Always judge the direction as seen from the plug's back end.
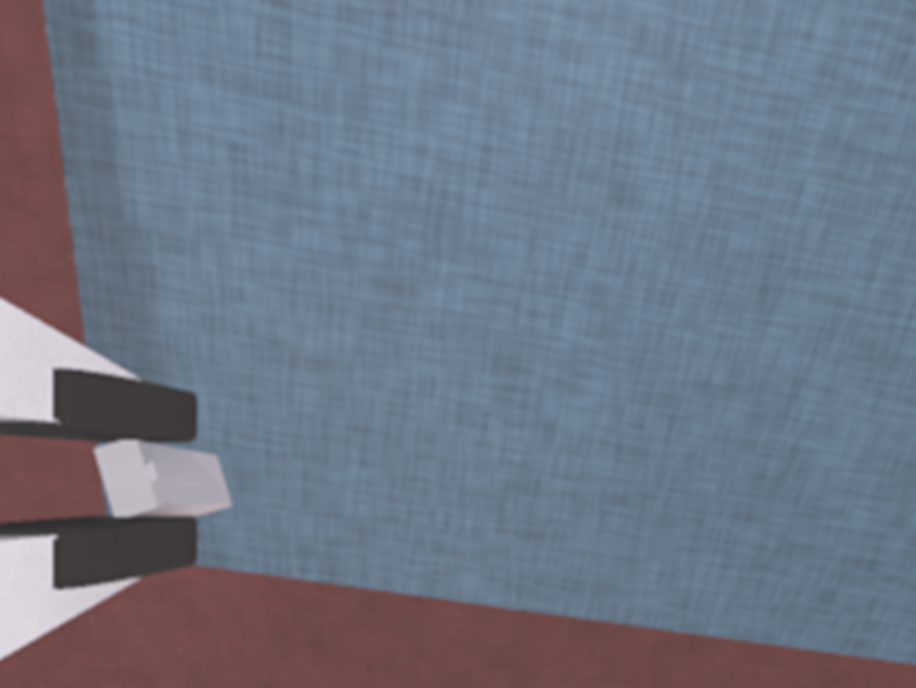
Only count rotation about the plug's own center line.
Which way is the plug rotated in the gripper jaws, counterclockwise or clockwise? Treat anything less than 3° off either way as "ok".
counterclockwise
